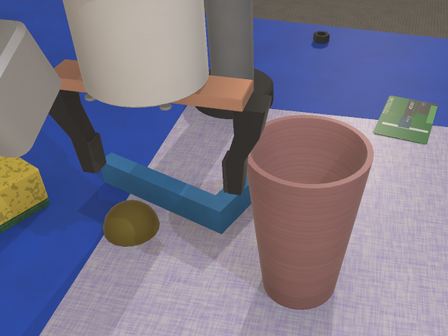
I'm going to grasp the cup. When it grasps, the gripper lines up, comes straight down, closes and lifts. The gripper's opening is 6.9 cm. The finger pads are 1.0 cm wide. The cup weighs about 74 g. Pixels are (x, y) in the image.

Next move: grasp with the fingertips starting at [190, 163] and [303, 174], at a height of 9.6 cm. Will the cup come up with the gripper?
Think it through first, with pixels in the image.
Way in: clear.
The fingers overlap it by 1.7 cm from their tips.
Width at the pads: 0.6 cm
Once gripped, the pads press on it about 5° from head-on.
Weight: about 74 g
Center of mass: [303, 223], 3.4 cm horizontally from the middle of where it's gripped
The pads can hold that.
Answer: Yes.
